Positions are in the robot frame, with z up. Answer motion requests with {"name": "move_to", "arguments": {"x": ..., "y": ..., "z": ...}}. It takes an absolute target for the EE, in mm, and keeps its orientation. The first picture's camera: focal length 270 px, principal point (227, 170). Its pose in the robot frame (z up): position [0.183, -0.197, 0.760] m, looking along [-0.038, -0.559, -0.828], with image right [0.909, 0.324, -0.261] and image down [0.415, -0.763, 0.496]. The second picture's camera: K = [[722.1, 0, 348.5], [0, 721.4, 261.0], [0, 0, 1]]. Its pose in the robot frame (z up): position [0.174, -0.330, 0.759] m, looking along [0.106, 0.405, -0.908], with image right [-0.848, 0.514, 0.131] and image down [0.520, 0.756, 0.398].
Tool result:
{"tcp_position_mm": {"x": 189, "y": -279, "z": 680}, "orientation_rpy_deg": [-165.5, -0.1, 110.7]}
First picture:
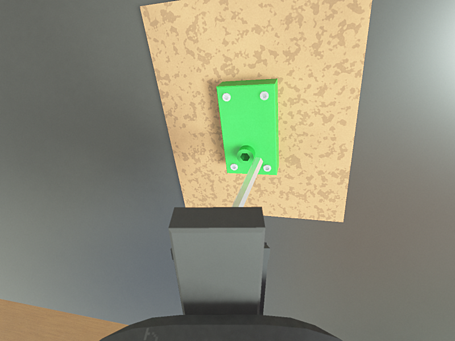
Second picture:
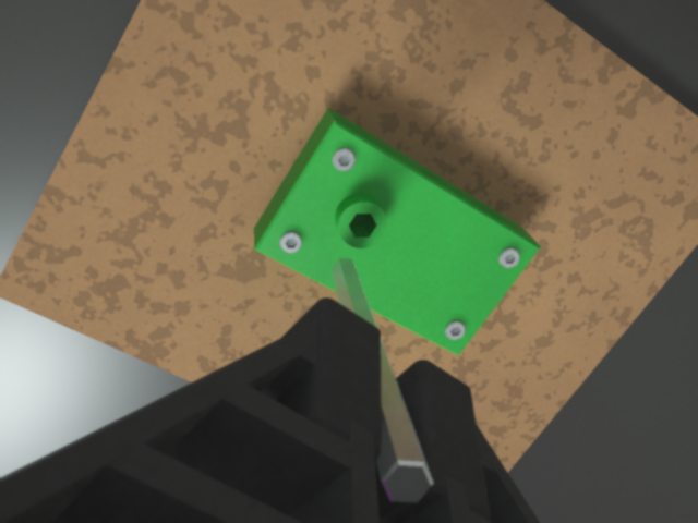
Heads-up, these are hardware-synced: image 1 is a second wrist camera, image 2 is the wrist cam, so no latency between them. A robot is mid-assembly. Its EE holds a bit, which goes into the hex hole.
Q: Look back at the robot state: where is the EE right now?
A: {"x": 189, "y": -279, "z": 680}
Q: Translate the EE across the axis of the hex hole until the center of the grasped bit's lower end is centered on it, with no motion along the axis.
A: {"name": "move_to", "arguments": {"x": 181, "y": -283, "z": 680}}
